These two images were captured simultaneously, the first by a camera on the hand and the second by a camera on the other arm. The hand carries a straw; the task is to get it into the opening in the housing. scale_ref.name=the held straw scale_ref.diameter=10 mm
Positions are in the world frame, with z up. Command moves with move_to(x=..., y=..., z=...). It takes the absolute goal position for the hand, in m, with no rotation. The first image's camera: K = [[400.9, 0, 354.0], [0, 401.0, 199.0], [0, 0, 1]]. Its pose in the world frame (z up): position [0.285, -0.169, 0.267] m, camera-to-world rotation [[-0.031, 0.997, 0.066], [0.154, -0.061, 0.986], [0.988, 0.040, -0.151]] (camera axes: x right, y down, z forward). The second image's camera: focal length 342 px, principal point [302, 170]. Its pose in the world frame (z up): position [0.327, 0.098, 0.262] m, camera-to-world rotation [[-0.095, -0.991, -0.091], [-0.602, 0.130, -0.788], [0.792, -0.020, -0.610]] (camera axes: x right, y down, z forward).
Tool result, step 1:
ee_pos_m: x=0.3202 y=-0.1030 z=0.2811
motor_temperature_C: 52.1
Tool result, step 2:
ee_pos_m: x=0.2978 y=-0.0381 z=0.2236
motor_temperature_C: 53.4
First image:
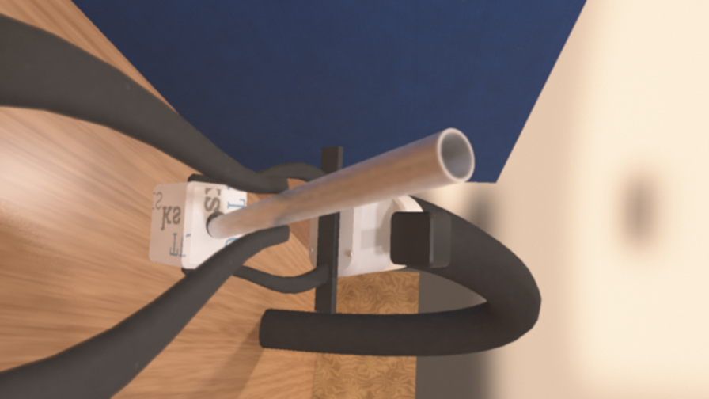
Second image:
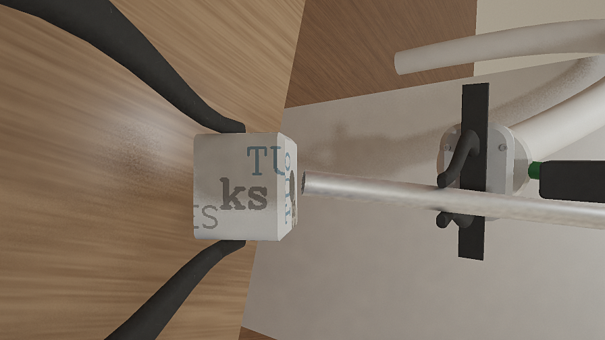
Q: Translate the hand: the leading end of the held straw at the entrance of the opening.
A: move_to(x=0.2970, y=-0.0345, z=0.2209)

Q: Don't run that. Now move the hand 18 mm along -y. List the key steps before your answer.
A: Now at x=0.2978 y=-0.0381 z=0.2236
Move by x=0.0000 y=-0.0180 z=0.0000
x: 0.2978 + 0.0000 = 0.2978
y: -0.0381 - 0.0180 = -0.0561
z: 0.2236 + 0.0000 = 0.2236
Final answer: move_to(x=0.2978, y=-0.0561, z=0.2236)
